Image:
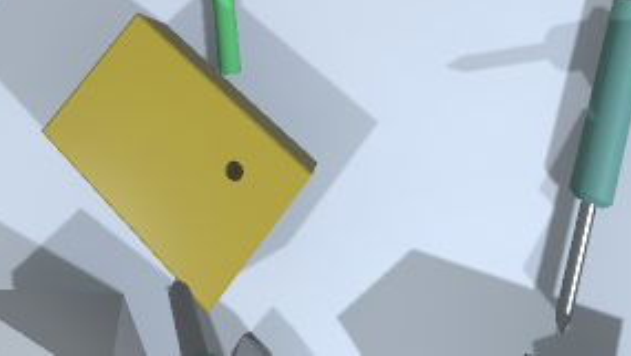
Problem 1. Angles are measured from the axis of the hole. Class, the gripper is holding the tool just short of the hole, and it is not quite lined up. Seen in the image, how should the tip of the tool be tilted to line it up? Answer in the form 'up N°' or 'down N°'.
down 9°
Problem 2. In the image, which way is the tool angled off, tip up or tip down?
Tip up
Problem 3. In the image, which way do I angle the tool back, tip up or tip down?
Tip down
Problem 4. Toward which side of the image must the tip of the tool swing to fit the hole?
Right
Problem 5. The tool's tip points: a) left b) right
a
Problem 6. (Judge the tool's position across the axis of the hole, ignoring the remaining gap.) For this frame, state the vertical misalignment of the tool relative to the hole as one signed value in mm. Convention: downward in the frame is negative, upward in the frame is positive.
-10.2 mm
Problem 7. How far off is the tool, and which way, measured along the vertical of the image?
10.2 mm toward the bottom
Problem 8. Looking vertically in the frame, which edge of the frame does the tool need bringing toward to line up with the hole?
The top edge
